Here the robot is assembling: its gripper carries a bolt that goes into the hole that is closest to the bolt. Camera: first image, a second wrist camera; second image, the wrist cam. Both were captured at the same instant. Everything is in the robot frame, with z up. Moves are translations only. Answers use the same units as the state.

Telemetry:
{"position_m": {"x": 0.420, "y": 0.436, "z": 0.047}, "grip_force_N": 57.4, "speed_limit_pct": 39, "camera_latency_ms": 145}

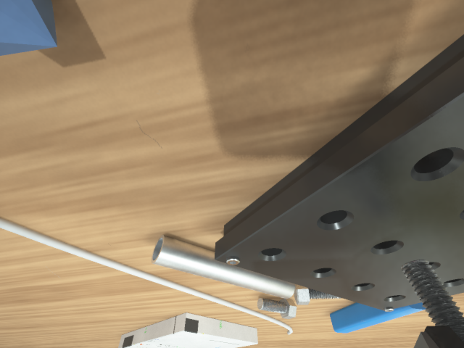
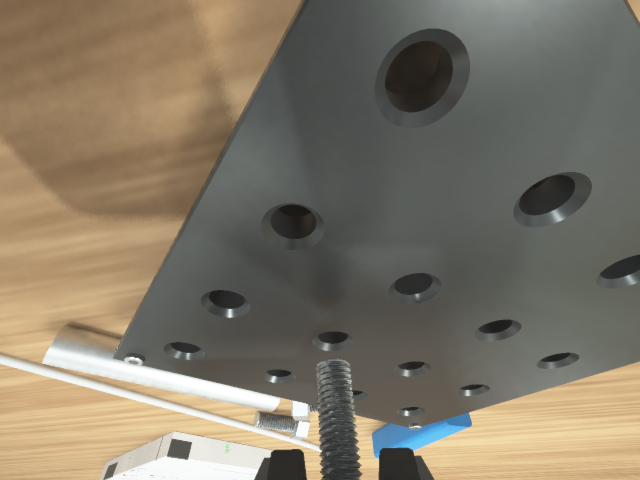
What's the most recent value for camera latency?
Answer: 145 ms
